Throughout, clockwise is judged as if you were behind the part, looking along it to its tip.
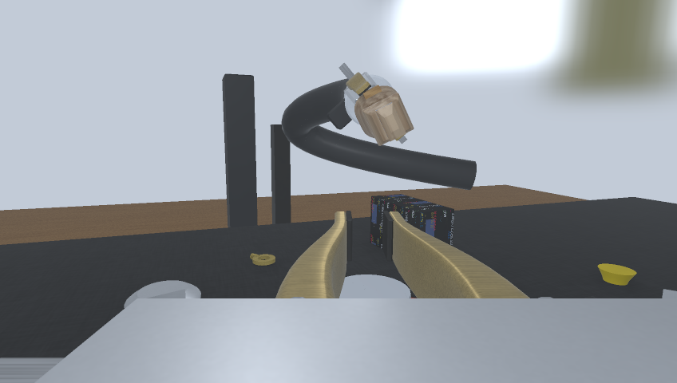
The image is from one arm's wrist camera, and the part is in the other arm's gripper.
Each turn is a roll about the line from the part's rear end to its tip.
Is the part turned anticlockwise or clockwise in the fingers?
anticlockwise
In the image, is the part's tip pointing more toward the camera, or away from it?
toward
